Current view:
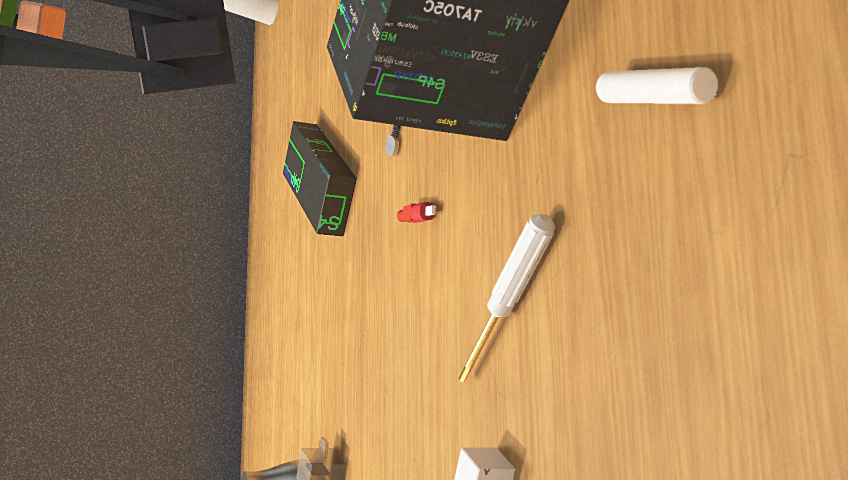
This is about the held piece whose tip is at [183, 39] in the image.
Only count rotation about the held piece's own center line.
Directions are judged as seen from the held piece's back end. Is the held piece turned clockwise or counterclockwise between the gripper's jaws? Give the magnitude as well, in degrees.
Clockwise, 20 deg
